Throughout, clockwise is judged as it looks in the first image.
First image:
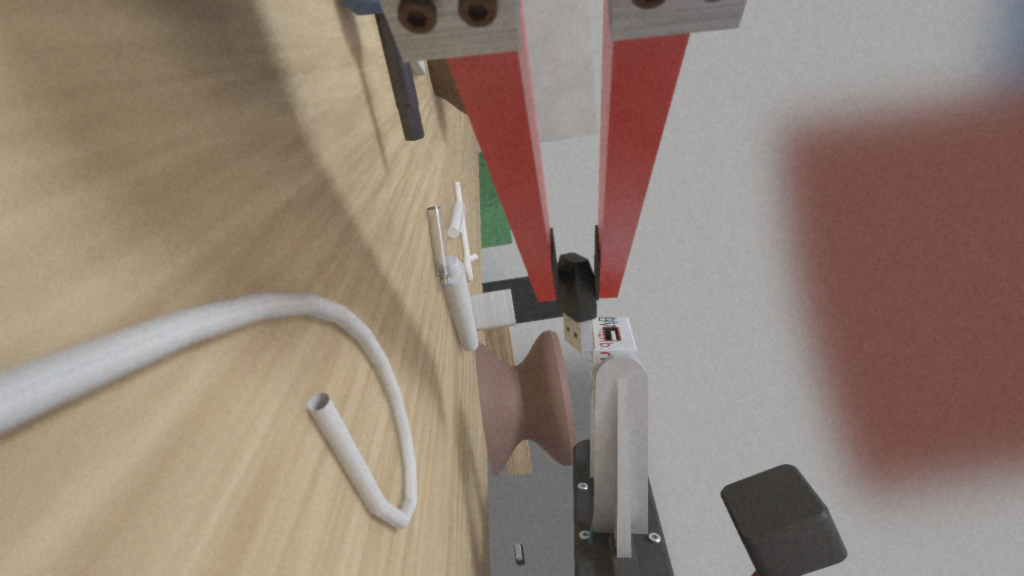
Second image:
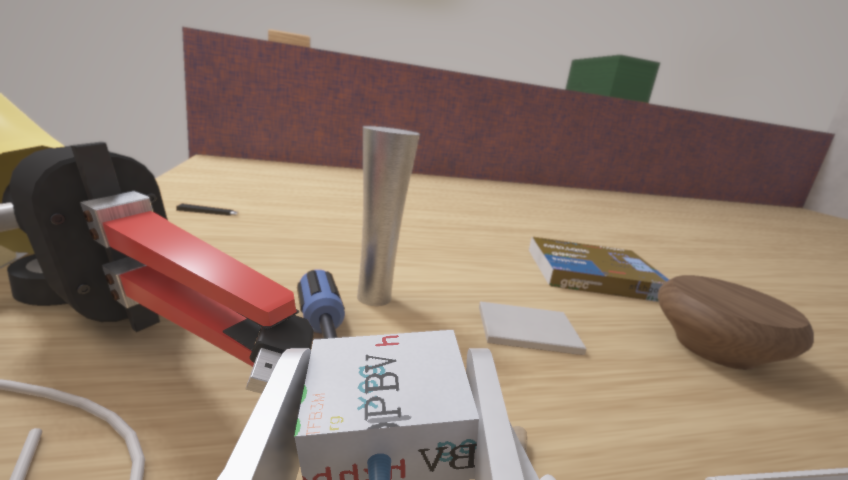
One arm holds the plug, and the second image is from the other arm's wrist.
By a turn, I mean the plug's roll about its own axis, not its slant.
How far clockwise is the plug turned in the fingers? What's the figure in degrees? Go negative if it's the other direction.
-28
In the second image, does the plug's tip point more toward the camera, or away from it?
toward
